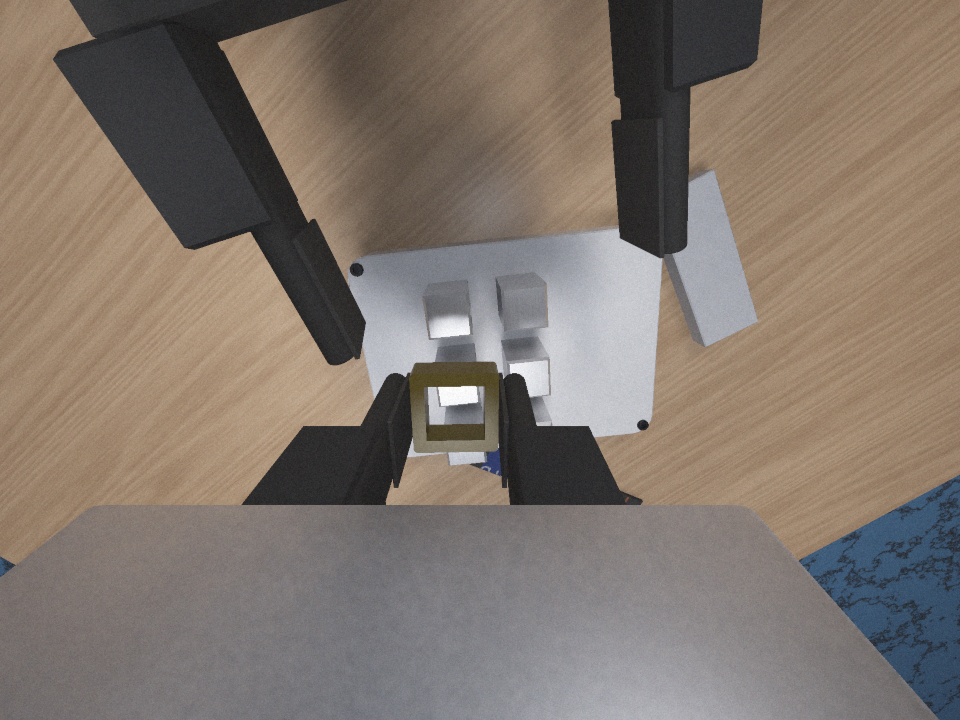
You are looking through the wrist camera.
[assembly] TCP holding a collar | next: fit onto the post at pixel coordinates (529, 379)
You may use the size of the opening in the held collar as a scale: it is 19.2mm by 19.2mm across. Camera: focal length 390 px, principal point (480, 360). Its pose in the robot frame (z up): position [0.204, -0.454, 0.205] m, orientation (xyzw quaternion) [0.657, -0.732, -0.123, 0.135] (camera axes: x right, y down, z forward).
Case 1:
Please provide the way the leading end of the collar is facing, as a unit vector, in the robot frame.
[-0.04, 0.00, -1.00]
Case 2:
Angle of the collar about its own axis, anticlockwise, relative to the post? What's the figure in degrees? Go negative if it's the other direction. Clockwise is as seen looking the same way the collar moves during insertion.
-6
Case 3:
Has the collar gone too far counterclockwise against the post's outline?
No
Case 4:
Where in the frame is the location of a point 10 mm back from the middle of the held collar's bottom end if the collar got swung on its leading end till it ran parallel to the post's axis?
(455, 413)
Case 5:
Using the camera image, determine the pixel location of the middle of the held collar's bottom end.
(456, 399)
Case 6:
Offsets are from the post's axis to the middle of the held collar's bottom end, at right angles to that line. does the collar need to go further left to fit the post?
no
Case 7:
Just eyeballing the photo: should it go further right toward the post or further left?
It should go further right.
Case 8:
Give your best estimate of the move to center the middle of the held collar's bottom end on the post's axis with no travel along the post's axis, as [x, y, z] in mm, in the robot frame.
[-8.3, -29.9, 0.0]
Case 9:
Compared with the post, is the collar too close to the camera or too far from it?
Too close
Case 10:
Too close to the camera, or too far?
Too close.
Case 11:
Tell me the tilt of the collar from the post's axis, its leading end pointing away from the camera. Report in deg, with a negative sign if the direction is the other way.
2
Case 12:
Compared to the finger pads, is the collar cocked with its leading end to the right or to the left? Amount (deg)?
2° left
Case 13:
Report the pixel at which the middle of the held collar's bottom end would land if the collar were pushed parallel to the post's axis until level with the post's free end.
(457, 369)
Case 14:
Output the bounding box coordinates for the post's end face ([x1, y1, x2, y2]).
[509, 360, 549, 398]
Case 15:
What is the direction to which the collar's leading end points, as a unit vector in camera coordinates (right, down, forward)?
[-0.04, -0.32, 0.95]
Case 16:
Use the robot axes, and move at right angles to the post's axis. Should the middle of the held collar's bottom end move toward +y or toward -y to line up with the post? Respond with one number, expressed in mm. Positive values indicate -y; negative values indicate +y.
30
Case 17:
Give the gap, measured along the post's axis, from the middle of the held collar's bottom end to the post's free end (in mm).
28
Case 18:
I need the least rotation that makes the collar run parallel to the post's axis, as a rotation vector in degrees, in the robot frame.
[0, -2, 0]
